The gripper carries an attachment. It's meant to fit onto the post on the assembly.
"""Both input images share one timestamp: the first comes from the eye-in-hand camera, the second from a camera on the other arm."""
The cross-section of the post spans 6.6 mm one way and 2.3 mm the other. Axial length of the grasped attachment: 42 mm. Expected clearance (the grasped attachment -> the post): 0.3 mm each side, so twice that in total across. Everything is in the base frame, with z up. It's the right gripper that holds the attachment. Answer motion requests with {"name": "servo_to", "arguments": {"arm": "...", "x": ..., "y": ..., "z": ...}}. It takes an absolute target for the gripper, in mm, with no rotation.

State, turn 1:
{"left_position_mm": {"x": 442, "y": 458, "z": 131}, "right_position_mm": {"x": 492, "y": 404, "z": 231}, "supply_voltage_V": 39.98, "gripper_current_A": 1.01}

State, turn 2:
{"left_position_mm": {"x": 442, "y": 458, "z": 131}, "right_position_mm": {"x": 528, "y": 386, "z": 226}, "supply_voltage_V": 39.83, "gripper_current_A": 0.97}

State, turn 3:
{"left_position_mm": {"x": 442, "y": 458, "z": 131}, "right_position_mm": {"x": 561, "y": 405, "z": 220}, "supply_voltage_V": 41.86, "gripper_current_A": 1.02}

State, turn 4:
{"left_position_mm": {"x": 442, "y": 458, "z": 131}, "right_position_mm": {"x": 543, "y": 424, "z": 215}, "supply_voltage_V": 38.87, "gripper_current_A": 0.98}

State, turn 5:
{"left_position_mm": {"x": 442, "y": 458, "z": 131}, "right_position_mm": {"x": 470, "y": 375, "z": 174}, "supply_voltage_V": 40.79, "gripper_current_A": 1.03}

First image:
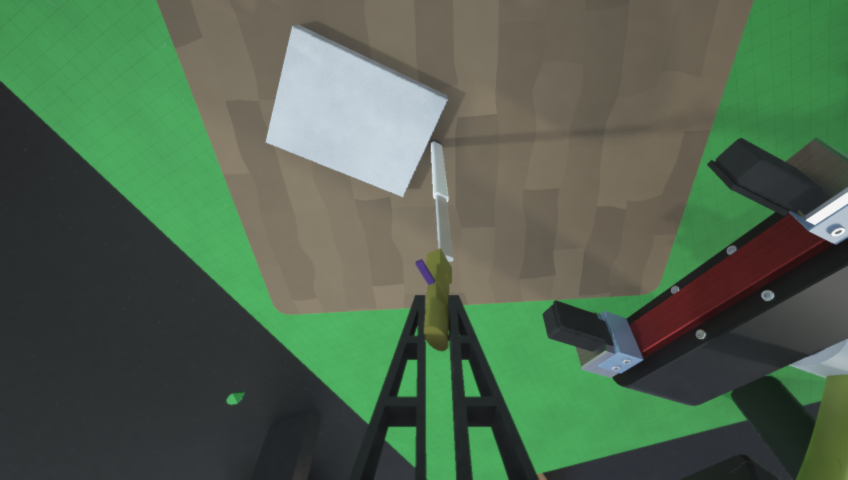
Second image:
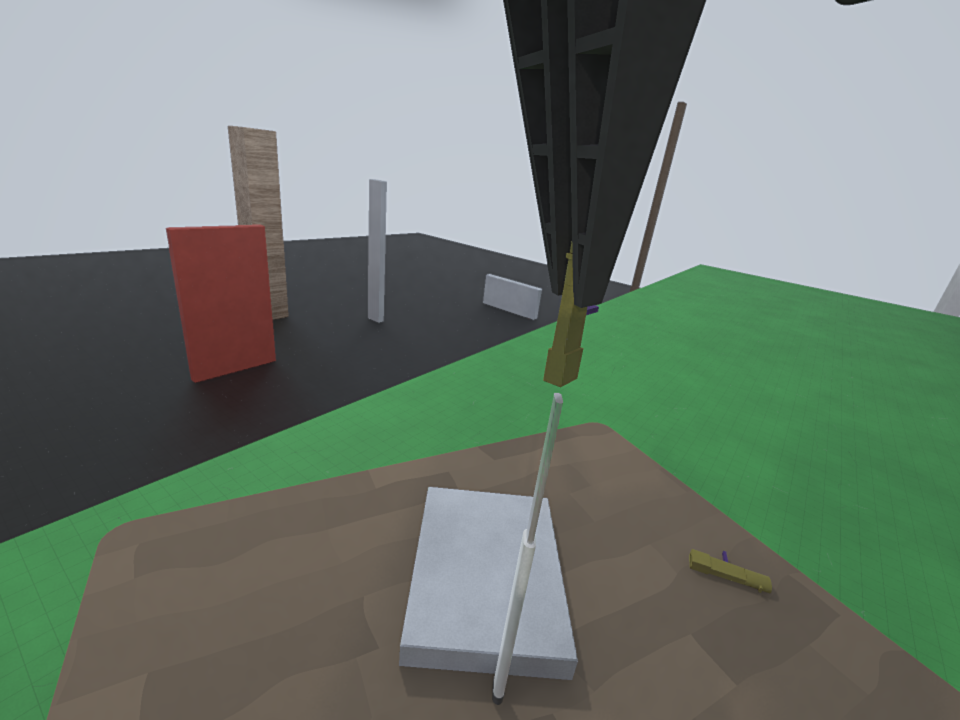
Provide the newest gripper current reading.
1.03 A
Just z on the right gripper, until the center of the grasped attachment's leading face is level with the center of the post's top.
{"name": "servo_to", "arguments": {"arm": "right", "x": 470, "y": 375, "z": 170}}
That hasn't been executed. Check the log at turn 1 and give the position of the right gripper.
{"x": 492, "y": 404, "z": 231}
